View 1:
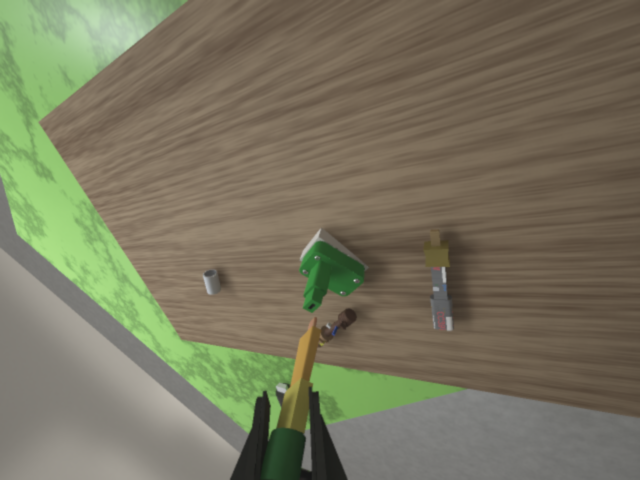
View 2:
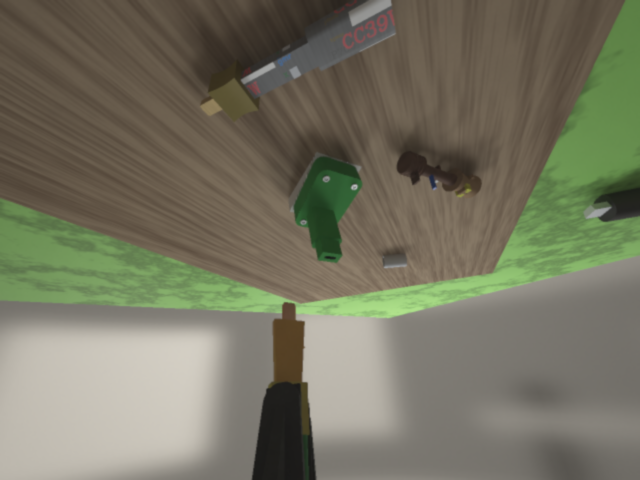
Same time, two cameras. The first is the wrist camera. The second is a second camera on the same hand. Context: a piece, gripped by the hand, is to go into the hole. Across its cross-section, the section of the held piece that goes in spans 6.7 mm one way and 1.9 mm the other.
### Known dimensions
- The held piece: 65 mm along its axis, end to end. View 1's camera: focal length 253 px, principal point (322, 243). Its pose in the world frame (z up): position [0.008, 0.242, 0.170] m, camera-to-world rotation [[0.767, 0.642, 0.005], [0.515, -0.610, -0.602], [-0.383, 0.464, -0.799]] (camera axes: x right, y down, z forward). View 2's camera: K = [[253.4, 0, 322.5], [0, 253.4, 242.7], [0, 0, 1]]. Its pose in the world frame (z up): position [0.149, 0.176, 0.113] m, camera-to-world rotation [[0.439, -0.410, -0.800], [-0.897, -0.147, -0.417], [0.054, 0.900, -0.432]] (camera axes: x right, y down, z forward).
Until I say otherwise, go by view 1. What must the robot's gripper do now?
Tilt the piece's tail end 5° away from the camera, pivoting on its leading end. Shift the piece 3 mm left and 26 mm away from the camera. Then guide it straight in.

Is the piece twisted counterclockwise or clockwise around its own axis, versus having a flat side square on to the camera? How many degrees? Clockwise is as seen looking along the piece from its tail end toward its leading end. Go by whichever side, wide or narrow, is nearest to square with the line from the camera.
Can't tell exactly from this view: probably between 32° clockwise and 5° counterclockwise. A closer look or another angle would help.

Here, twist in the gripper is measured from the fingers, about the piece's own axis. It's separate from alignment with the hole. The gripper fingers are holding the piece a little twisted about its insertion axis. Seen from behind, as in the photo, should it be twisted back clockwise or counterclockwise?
Counterclockwise

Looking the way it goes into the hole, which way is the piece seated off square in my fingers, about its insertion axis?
Clockwise
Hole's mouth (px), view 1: (311, 306)
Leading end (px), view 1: (313, 319)
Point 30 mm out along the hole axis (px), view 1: (301, 348)
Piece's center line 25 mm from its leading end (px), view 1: (303, 364)
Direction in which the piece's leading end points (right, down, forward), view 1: [0.14, -0.55, 0.83]
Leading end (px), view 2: (289, 303)
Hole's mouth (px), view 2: (330, 257)
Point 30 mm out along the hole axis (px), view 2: (341, 305)
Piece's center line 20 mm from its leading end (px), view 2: (288, 344)
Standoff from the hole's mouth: 27 mm
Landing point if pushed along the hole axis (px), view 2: (285, 259)
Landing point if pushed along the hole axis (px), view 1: (322, 282)
